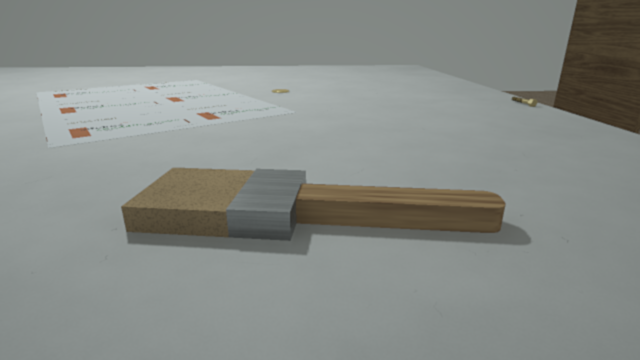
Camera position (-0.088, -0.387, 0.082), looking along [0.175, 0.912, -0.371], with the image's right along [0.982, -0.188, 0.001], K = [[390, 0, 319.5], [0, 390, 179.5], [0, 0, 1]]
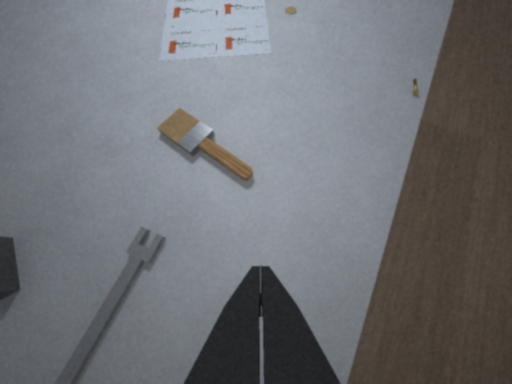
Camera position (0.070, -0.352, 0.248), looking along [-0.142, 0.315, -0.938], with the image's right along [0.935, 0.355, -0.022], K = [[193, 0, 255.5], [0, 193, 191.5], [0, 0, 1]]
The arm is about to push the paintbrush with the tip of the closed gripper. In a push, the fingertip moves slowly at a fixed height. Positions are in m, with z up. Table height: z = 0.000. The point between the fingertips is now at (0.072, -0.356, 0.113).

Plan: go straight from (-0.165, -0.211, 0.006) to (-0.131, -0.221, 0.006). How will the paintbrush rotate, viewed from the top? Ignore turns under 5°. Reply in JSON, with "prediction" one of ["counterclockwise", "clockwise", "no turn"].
{"prediction": "no turn"}
